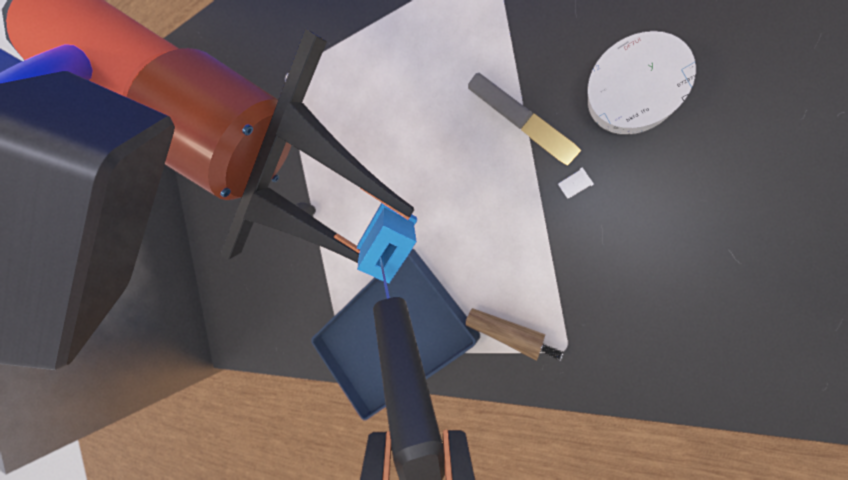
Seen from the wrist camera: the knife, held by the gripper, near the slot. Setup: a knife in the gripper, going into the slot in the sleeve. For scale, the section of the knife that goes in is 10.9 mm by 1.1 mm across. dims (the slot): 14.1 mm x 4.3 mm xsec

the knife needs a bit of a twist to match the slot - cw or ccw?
cw
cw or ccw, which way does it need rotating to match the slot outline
cw
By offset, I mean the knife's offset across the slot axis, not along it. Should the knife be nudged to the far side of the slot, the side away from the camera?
No
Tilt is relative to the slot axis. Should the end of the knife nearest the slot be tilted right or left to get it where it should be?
right
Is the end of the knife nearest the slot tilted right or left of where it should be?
left
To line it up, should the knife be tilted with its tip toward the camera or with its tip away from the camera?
Tilt it 3° with its tip away from the camera.
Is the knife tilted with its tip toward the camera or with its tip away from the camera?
It's tilted 3° with its tip toward the camera.
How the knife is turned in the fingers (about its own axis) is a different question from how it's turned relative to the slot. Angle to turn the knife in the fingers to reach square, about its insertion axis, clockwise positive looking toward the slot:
+6°
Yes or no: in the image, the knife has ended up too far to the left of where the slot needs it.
Yes
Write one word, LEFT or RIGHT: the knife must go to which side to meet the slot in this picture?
RIGHT
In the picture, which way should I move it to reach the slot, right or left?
right
